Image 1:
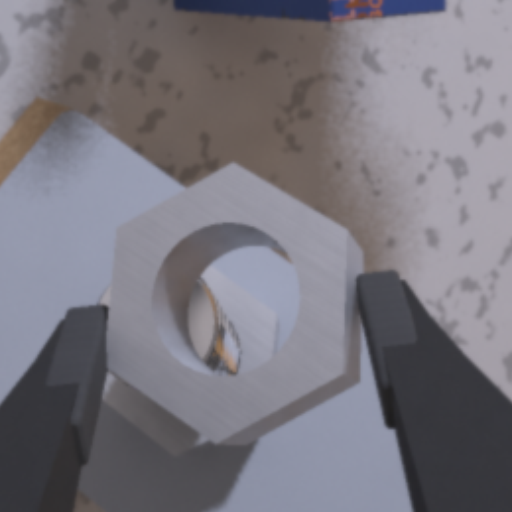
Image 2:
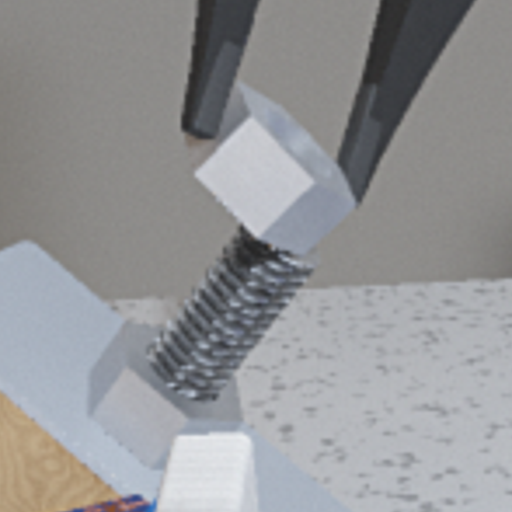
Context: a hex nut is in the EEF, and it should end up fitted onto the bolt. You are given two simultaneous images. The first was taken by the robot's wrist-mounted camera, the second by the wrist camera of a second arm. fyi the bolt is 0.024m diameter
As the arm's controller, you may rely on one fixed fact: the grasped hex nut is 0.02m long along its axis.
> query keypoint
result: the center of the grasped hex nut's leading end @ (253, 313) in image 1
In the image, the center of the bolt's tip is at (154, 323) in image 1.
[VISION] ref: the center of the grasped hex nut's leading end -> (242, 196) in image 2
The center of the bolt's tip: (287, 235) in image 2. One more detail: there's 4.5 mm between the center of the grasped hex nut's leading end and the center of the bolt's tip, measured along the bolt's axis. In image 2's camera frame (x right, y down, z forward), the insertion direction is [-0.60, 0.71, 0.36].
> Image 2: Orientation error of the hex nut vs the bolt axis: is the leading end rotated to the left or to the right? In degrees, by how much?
8 degrees left
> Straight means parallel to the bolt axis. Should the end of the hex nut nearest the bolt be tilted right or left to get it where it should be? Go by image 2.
right
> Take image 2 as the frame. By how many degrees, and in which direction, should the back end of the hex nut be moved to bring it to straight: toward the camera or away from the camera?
5°, toward the camera
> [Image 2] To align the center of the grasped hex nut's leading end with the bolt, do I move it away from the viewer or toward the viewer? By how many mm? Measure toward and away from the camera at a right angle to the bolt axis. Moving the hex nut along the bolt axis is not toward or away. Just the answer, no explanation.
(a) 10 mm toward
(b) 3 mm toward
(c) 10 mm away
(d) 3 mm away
c
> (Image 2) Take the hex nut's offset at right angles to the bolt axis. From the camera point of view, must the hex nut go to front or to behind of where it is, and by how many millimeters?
To behind, 10 mm
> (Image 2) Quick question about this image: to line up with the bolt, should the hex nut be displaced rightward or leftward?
It should be displaced rightward.
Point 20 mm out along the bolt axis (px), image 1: (136, 307)
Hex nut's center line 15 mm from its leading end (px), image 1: (233, 302)
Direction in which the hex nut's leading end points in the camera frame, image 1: [0.20, 0.30, 0.93]
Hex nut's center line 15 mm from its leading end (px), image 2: (282, 156)
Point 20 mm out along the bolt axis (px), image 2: (330, 178)
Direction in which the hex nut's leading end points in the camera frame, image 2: [-0.72, 0.65, 0.25]
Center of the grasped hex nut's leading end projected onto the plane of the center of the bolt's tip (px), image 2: (232, 209)
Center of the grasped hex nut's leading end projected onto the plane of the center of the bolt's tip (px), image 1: (255, 317)
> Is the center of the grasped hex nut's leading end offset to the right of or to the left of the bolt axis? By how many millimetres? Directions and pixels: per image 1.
18 mm right
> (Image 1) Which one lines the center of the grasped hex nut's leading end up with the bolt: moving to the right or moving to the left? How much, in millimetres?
18 mm left
